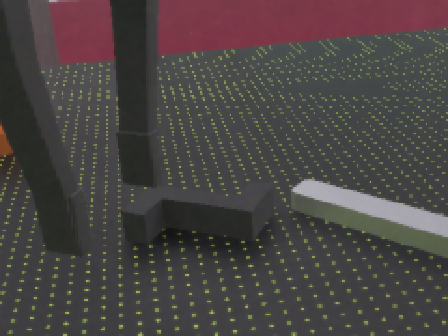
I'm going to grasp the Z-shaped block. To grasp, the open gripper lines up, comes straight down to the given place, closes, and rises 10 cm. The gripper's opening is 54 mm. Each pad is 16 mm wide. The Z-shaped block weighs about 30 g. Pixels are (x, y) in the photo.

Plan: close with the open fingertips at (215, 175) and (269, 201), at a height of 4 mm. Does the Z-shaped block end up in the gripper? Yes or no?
No
